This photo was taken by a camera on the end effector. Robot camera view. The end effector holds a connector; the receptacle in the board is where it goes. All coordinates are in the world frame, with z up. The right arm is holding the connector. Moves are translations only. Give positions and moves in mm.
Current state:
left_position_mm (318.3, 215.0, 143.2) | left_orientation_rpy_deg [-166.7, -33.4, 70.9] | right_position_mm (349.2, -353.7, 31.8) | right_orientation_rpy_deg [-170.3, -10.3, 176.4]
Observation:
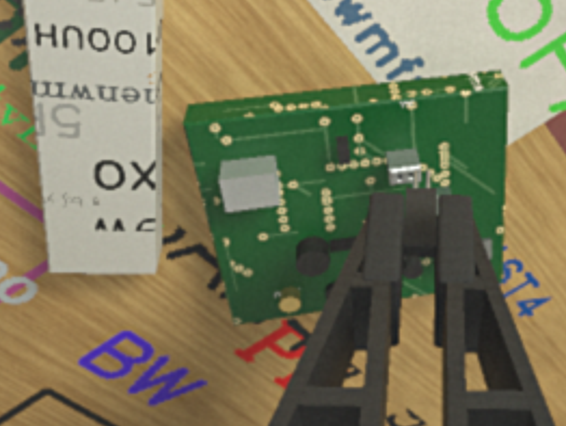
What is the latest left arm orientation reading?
[-166.7, -33.4, 70.9]

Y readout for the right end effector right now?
-353.7 mm

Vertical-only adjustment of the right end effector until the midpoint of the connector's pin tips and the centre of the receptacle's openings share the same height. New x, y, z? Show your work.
Now at (349.2, -353.7, 31.8)
Move by (0.0, 0.0, -1.6)
x: 349.2 + 0.0 = 349.2
y: -353.7 + 0.0 = -353.7
z: 31.8 - 1.6 = 30.2
Final answer: (349.2, -353.7, 30.2)

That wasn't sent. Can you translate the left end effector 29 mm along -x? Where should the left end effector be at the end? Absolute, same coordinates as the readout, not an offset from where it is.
(289.3, 215.0, 143.2)
